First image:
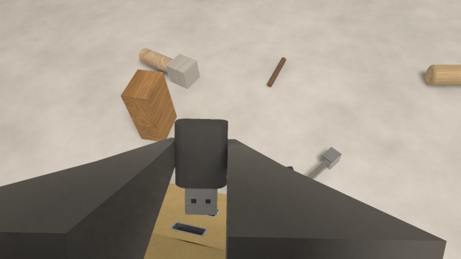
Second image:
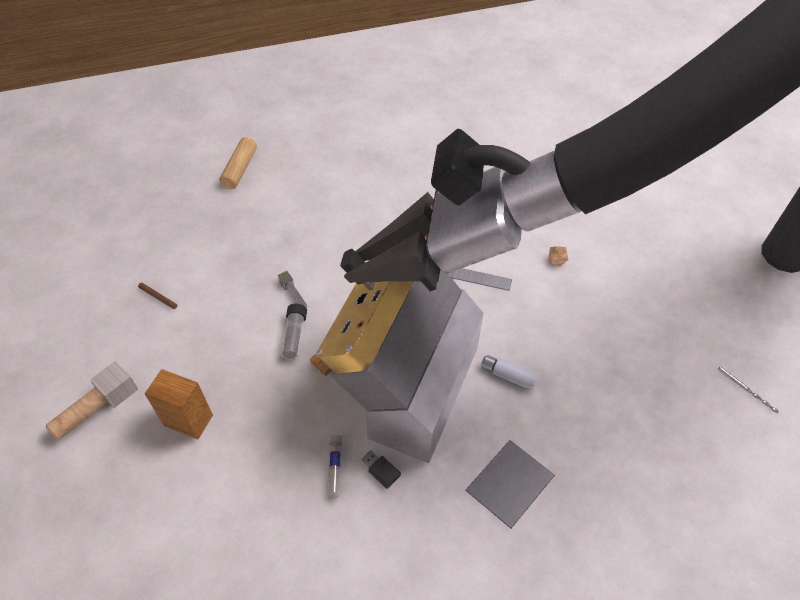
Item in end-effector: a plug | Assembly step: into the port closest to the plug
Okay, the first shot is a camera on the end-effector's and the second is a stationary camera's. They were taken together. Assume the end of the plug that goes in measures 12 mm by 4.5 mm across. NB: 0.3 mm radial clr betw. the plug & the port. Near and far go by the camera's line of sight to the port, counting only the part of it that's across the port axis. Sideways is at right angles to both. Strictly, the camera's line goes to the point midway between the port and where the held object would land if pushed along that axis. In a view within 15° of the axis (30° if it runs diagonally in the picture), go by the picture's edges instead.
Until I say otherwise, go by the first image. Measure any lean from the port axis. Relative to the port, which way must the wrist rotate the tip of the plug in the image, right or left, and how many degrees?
Left, 5 degrees
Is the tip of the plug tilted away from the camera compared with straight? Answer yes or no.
yes
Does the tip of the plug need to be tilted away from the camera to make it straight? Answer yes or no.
no
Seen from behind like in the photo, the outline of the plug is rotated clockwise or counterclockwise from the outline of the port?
counterclockwise
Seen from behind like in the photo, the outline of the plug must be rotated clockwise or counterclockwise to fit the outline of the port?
clockwise
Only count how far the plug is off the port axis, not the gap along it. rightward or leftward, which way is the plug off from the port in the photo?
rightward
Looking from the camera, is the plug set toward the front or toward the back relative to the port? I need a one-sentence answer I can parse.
It is set toward the front.
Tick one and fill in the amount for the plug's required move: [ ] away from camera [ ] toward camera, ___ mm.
Away from camera, 1.9 mm
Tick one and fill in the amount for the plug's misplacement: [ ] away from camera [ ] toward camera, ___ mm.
Toward camera, 1.9 mm
